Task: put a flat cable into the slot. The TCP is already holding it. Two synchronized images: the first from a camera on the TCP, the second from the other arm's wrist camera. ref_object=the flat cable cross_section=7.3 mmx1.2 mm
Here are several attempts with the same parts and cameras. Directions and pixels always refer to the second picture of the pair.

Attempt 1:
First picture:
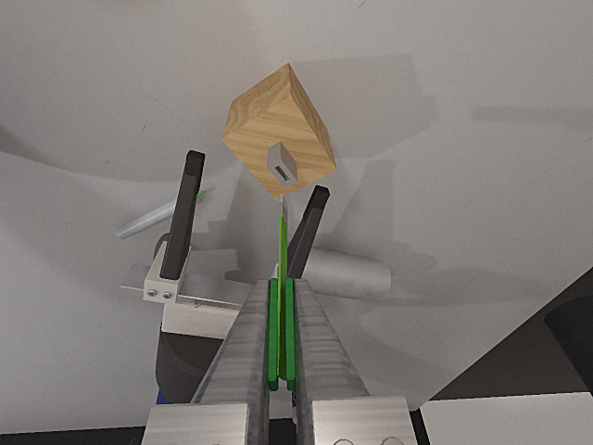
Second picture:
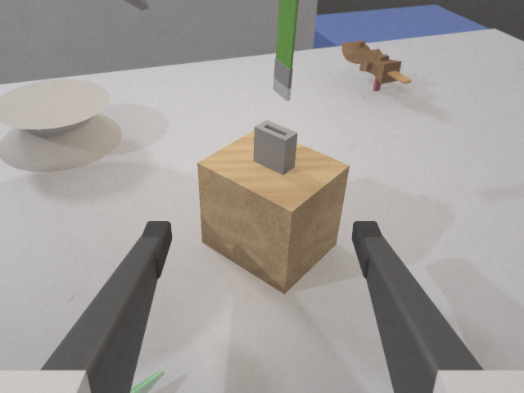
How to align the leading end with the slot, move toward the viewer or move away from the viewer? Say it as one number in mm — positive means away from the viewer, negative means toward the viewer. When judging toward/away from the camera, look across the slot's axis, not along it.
1.8
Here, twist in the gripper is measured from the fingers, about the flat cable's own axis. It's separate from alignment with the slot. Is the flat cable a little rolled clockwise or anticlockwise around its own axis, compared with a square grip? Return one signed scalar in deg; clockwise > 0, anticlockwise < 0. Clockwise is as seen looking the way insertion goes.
-12.9
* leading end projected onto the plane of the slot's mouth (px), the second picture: (279, 132)

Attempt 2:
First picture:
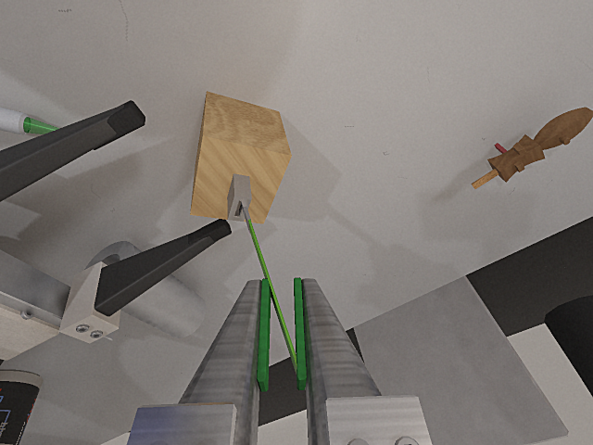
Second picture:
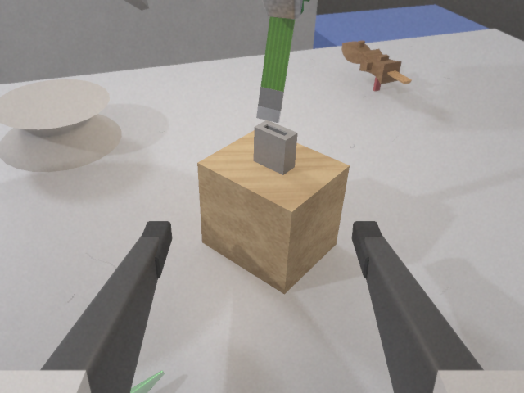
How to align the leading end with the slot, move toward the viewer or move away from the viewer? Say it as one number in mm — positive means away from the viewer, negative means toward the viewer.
-2.7
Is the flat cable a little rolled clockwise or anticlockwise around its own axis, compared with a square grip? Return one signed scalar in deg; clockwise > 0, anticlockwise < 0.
0.8
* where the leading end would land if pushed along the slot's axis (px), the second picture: (267, 125)

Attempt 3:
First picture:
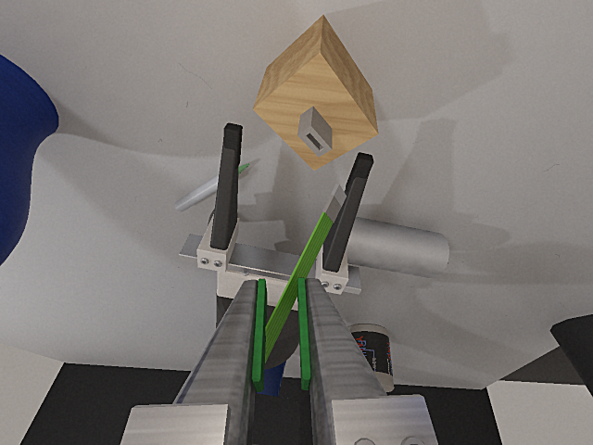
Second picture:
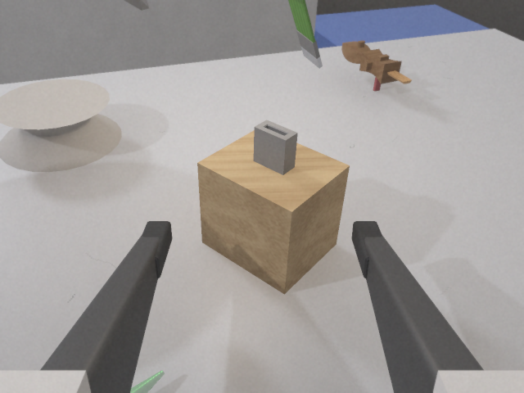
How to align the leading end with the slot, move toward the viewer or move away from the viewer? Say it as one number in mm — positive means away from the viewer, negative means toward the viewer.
-1.6
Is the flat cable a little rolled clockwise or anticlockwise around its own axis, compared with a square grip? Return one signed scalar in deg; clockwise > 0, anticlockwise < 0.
-30.7
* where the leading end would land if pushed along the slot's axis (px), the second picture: (306, 129)

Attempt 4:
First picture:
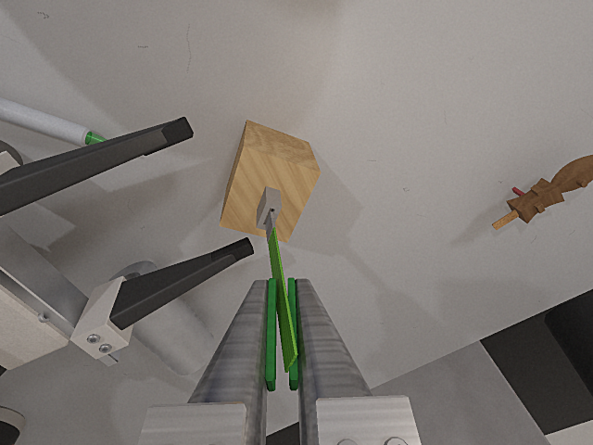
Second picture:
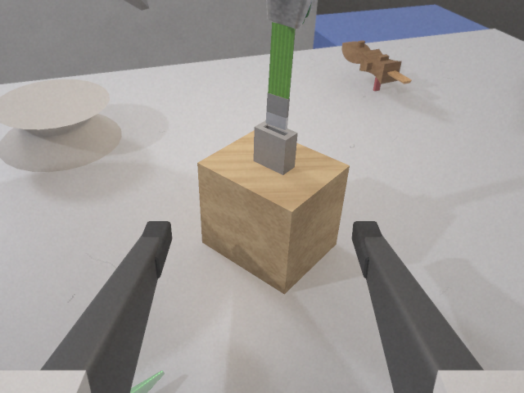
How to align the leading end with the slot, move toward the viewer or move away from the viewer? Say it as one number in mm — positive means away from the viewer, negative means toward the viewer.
0.0
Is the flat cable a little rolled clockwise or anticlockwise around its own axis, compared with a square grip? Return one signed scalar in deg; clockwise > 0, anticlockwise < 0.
18.3
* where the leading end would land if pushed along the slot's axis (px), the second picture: (276, 129)
